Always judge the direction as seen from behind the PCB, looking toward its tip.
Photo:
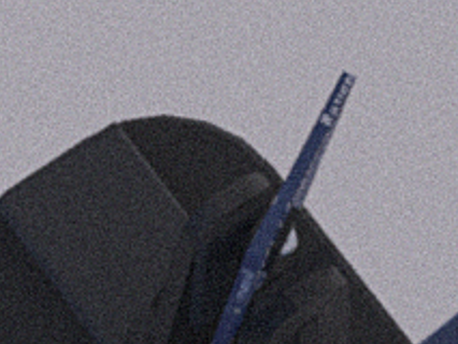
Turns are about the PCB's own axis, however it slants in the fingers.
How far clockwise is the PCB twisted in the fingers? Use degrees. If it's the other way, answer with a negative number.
27
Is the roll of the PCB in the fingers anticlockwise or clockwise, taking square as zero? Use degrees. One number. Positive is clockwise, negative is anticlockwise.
27
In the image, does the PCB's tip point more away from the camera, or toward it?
Toward
